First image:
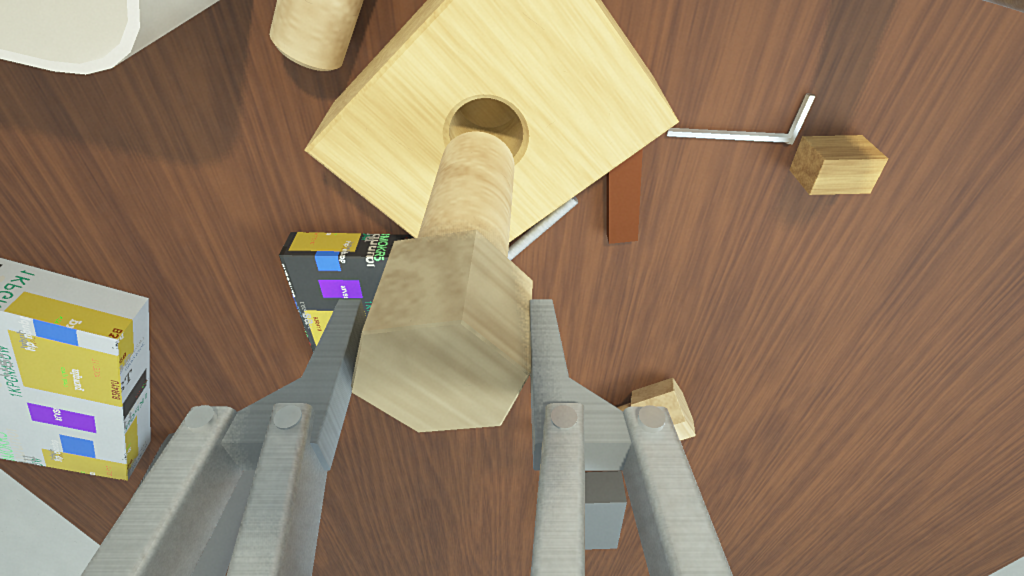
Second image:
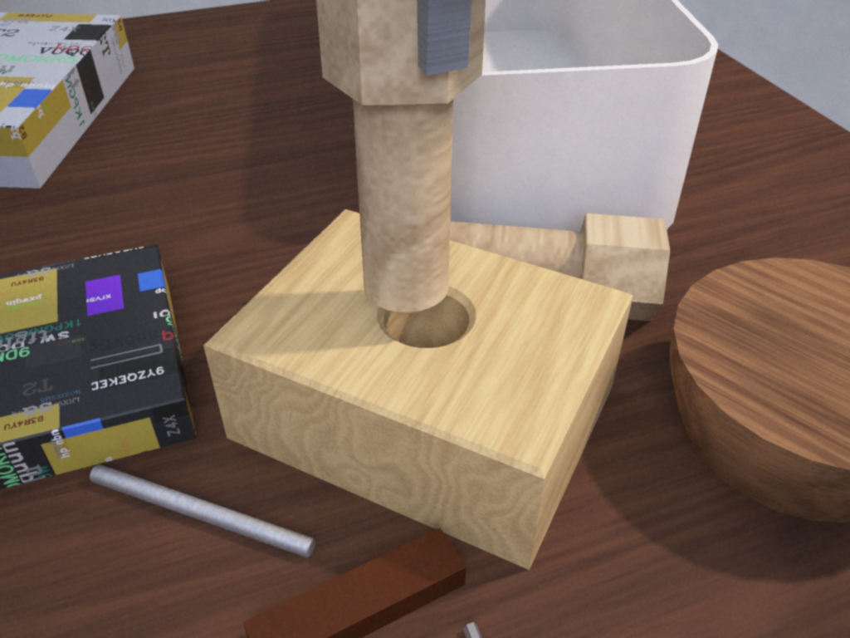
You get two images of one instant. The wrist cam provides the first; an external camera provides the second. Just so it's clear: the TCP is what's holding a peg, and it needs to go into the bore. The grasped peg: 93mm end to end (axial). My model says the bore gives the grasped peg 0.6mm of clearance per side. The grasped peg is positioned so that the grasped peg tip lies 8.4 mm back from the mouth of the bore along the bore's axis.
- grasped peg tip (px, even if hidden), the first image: (478, 163)
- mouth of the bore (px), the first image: (486, 137)
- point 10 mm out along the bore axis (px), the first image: (485, 151)
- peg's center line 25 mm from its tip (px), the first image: (471, 203)
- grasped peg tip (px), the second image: (406, 291)
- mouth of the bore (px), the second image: (426, 313)
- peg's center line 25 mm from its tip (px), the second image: (405, 217)
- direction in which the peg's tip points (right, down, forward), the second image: [0.00, 0.78, 0.62]
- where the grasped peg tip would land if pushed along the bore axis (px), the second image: (406, 313)
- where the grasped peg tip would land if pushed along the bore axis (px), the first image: (479, 151)
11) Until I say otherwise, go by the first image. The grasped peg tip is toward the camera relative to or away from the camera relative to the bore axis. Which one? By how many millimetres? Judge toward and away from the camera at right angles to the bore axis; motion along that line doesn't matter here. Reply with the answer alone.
5.6 mm away
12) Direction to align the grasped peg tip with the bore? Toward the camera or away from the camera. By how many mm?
5.6 mm toward
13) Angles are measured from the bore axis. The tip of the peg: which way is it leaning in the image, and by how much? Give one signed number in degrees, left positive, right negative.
-3°
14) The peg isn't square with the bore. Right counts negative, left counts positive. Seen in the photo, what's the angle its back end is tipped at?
3°
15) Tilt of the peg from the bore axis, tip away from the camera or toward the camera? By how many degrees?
1° away
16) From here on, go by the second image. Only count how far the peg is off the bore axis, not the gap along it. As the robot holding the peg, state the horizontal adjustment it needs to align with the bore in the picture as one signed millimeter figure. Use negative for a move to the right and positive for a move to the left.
-5.9 mm
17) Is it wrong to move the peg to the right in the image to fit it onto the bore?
No
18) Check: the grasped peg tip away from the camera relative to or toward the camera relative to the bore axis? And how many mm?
0.3 mm away
